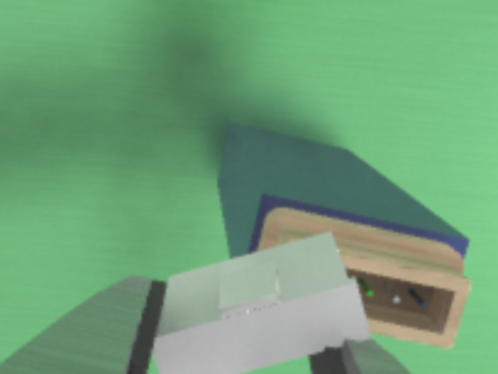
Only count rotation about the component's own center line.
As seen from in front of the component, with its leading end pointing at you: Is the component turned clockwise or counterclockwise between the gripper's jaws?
clockwise
